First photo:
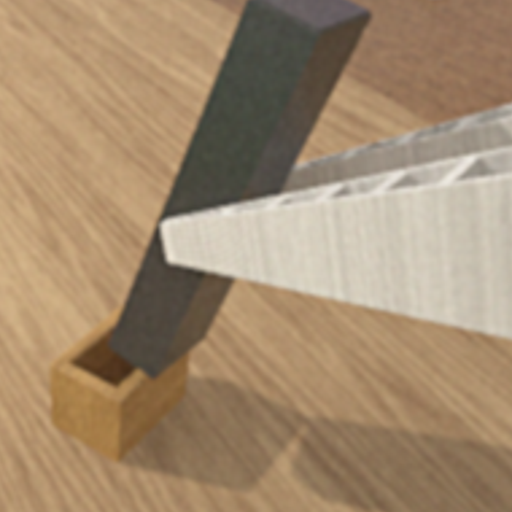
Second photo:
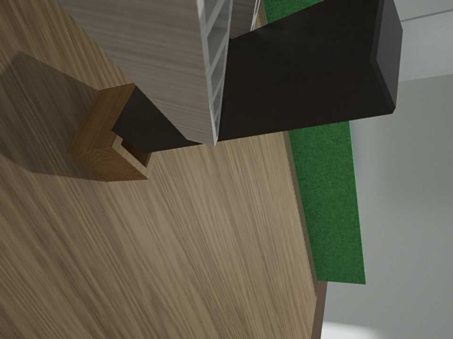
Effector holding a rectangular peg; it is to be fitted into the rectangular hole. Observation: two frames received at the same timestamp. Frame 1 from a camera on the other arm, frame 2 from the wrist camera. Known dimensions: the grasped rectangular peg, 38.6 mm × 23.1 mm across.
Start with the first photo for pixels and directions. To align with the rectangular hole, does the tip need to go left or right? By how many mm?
13.8 mm left
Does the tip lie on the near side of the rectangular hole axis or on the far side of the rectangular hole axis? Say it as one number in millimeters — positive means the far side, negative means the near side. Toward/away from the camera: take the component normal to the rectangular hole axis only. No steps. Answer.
-6.4
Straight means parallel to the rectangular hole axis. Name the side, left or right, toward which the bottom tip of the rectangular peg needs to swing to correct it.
right
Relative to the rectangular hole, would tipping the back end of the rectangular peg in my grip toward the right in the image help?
No
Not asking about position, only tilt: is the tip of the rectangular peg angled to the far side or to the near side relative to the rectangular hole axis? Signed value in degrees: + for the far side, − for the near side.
1
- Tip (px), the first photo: (156, 344)
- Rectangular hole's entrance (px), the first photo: (121, 349)
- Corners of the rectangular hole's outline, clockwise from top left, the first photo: (69, 362), (126, 314), (172, 336), (117, 386)
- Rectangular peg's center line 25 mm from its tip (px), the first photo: (177, 297)
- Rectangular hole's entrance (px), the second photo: (144, 130)
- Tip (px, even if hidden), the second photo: (140, 115)
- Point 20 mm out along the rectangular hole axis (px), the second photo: (170, 127)
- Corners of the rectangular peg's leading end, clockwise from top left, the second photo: (140, 81), (164, 103), (141, 151), (112, 130)
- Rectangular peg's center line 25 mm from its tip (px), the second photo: (167, 108)
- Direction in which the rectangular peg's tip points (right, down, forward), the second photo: [-0.76, 0.07, 0.65]
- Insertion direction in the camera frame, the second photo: [-0.91, 0.06, 0.42]
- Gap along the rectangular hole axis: 9.0 mm
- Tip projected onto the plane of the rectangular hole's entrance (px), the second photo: (128, 117)
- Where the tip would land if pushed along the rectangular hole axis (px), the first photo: (154, 361)
